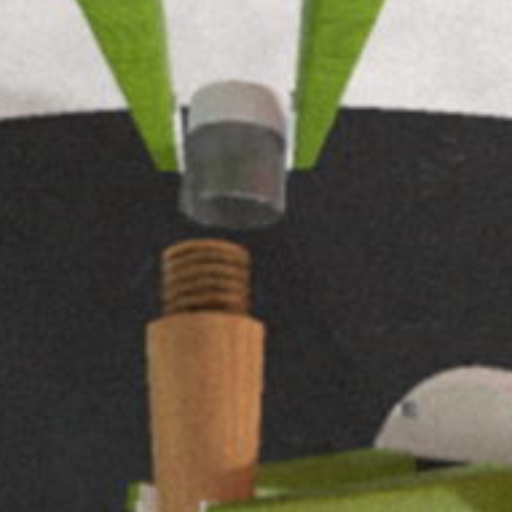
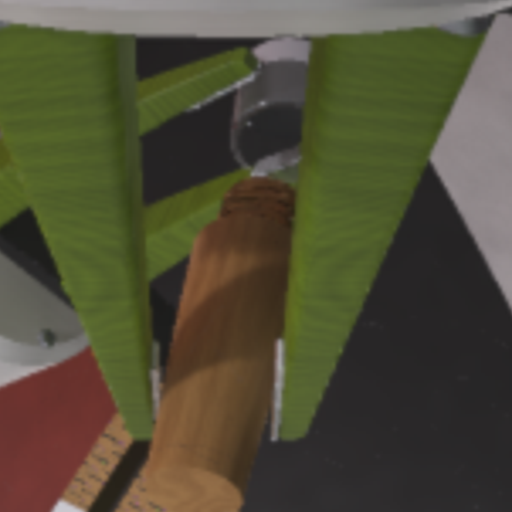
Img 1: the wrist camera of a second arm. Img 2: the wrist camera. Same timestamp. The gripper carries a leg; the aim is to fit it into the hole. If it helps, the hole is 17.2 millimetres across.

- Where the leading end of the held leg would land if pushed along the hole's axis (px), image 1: x=209, y=199
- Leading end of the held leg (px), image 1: x=205, y=255
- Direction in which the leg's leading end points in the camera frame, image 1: [-0.02, -0.99, 0.15]
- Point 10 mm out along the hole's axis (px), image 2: x=282, y=175
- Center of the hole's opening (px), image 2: x=284, y=143
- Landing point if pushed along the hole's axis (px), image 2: x=268, y=172
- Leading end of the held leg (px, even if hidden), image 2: x=265, y=207
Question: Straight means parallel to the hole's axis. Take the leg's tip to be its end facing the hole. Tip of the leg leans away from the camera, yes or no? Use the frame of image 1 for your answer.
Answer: Yes
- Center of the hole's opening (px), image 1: x=231, y=212
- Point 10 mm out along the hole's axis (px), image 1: x=228, y=261
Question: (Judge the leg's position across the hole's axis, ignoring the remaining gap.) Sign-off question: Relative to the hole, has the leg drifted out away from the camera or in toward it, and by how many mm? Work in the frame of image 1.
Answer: In toward the camera, 6 mm
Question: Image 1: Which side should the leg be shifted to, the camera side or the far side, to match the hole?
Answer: The far side, 6 mm.
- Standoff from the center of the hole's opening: 11 mm
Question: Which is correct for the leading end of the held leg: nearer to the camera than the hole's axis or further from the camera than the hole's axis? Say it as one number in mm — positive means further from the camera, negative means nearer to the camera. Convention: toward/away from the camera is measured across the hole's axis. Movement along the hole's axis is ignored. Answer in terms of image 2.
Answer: 7
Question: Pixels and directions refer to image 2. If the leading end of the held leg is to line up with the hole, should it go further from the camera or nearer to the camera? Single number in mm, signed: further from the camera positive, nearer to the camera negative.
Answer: -7
